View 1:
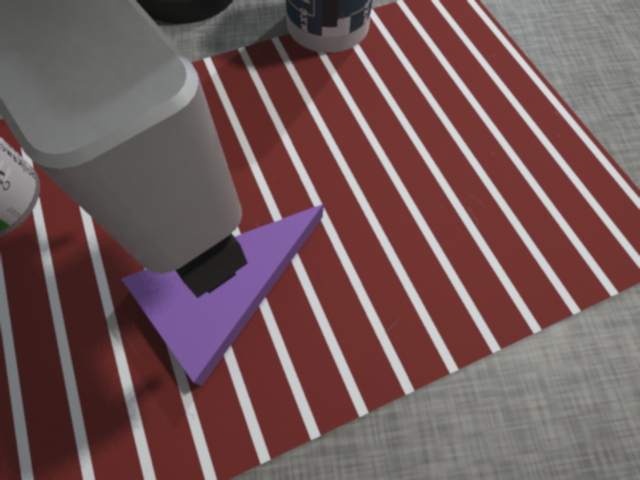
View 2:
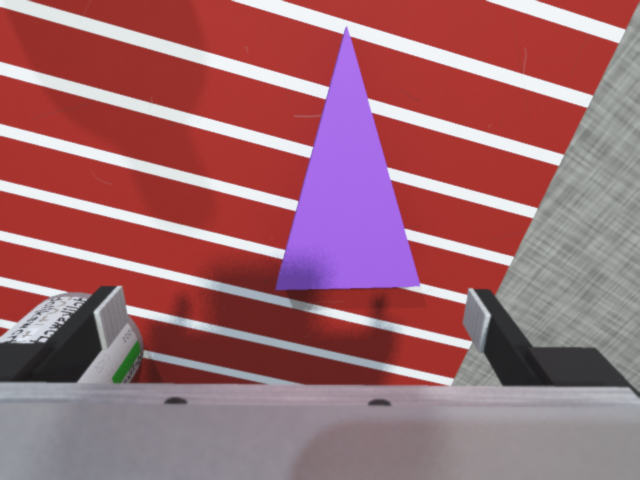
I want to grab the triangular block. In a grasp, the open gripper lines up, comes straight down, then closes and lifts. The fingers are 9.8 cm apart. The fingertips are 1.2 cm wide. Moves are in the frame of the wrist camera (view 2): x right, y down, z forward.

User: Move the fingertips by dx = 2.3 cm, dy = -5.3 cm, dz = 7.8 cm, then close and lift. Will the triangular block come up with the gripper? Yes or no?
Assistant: Yes
